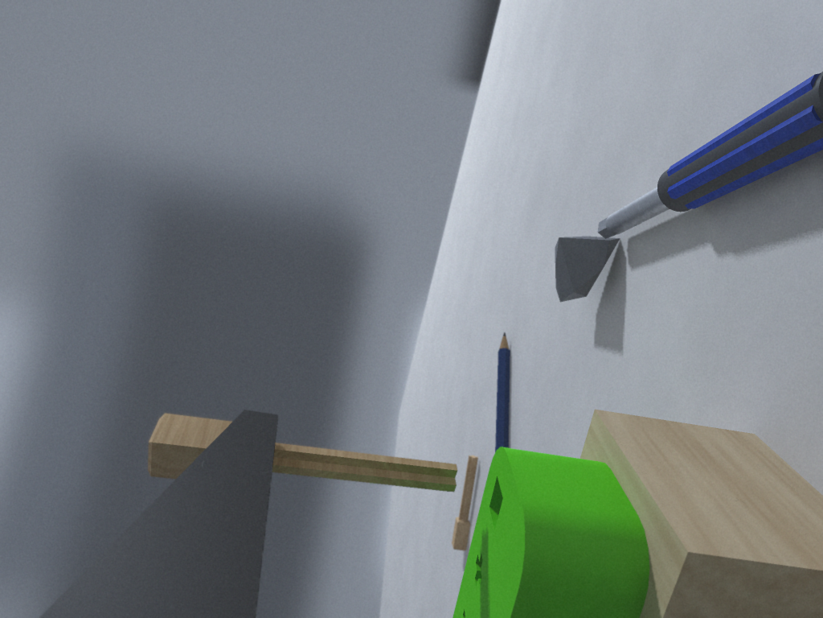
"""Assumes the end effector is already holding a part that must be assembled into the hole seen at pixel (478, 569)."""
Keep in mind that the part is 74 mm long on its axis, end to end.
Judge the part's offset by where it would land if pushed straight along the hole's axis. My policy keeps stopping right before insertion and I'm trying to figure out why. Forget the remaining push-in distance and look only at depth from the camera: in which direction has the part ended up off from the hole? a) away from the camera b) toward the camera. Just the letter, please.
a
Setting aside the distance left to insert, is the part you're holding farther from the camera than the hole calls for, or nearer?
Farther
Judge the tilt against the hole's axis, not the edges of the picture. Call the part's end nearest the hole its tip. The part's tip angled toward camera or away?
away
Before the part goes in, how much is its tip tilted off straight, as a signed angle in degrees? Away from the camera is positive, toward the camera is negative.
+6°
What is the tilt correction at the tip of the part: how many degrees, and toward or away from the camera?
6° toward the camera
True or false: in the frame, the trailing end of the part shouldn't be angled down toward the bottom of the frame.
True
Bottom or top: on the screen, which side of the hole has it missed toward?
top
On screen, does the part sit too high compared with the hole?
Yes
